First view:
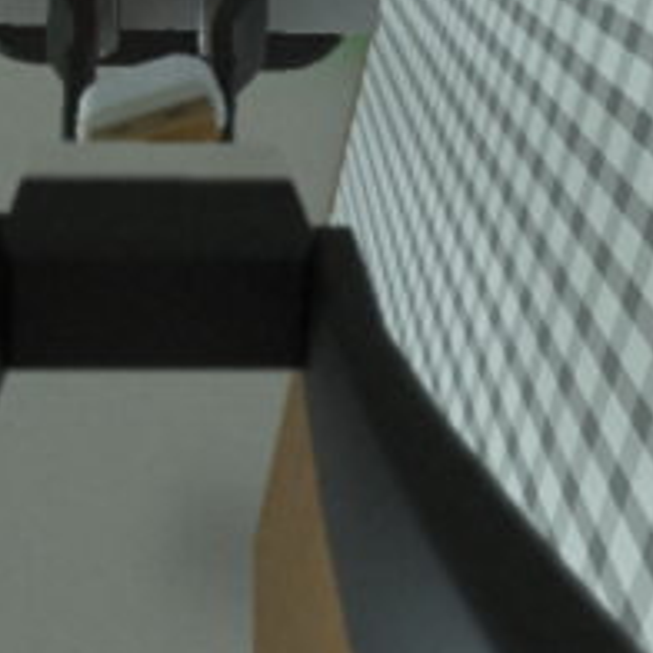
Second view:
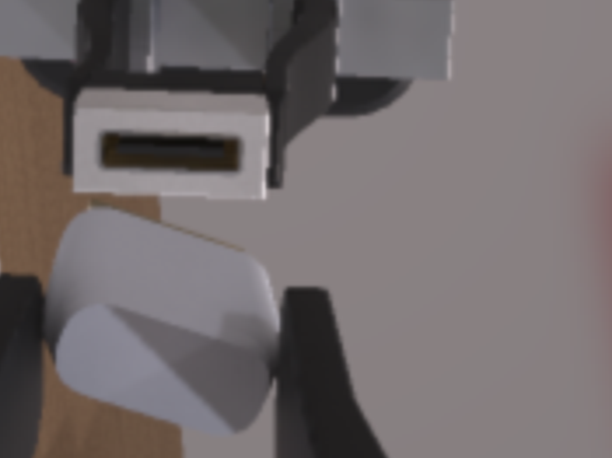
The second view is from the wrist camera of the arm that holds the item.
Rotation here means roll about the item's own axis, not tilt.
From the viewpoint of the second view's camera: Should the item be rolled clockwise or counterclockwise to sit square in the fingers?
Counterclockwise
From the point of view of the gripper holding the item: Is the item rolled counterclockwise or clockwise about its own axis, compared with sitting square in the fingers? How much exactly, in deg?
18 degrees clockwise
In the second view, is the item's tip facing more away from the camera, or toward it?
Away
